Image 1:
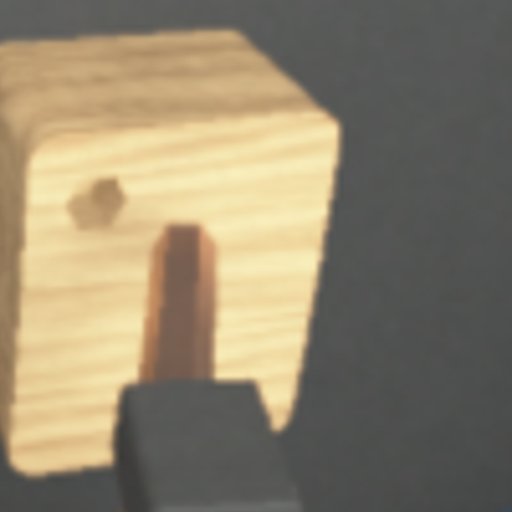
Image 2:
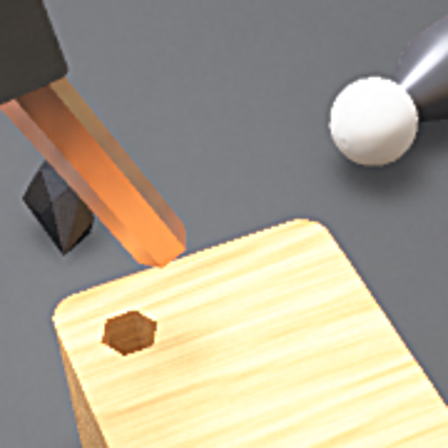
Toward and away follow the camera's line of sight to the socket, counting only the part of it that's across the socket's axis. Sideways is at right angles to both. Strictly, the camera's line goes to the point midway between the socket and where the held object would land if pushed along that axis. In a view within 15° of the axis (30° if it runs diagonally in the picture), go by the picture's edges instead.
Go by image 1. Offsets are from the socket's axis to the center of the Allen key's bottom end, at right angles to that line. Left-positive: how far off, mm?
-7.2 mm
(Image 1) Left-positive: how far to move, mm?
7.2 mm
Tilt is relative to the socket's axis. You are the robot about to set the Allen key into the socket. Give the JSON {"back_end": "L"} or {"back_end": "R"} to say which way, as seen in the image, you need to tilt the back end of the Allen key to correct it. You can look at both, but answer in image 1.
{"back_end": "R"}
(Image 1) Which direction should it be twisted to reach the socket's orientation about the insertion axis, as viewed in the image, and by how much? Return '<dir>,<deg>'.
clockwise,8
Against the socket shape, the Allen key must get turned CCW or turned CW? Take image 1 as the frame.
CW
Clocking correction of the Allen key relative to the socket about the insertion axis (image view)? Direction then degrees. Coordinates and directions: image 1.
CW 8 deg
